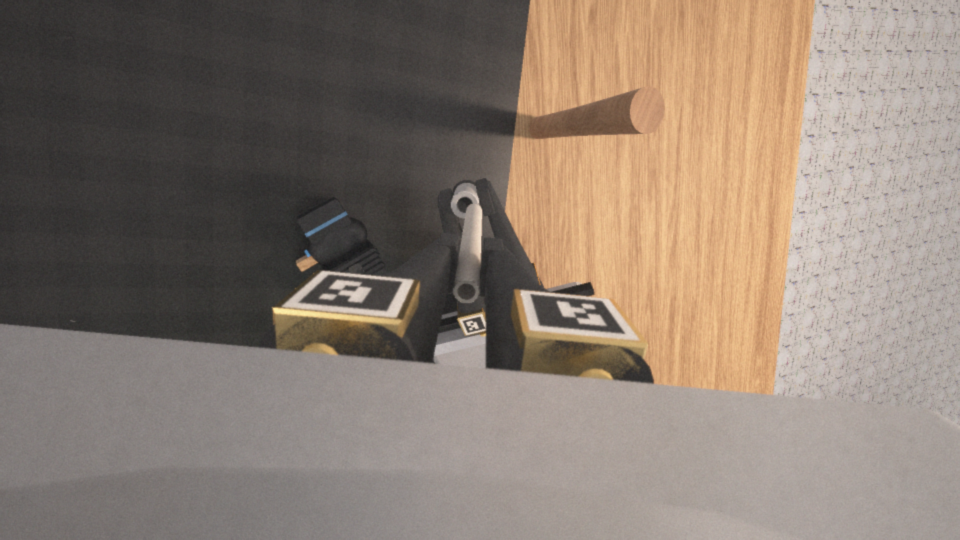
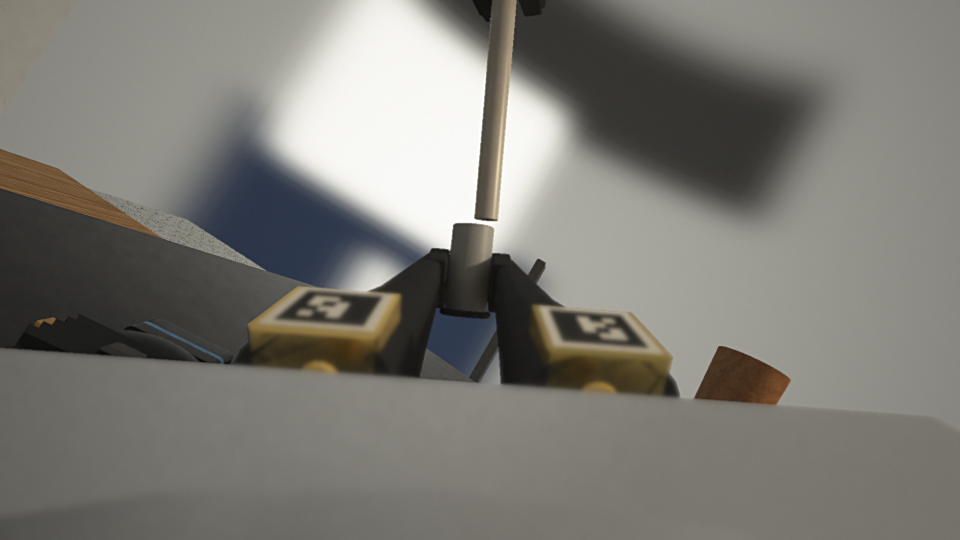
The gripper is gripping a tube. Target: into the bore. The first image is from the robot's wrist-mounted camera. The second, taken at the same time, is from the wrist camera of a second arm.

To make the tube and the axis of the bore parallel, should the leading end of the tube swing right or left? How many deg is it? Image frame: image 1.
0 degrees

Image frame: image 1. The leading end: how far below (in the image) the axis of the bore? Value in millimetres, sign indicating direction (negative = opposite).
2.9

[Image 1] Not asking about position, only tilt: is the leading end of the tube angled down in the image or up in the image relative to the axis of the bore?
up

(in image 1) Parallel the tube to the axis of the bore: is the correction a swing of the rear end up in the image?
yes

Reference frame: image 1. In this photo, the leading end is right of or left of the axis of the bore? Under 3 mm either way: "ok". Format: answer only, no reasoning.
right

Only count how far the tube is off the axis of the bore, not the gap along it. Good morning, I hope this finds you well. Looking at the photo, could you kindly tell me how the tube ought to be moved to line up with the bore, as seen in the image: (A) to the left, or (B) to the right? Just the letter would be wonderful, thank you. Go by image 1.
A
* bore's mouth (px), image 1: [464, 205]
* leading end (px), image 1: [474, 211]
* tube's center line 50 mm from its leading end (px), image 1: [471, 242]
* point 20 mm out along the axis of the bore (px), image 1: [463, 213]
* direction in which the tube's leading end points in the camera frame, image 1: [0.01, -0.38, 0.92]
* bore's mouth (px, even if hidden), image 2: [473, 226]
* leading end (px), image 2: [486, 219]
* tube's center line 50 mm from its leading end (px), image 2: [498, 71]
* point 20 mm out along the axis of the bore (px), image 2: [479, 168]
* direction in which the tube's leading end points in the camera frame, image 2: [-0.08, 1.00, -0.02]
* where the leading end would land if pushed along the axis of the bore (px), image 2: [485, 225]
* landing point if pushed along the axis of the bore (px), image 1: [474, 210]
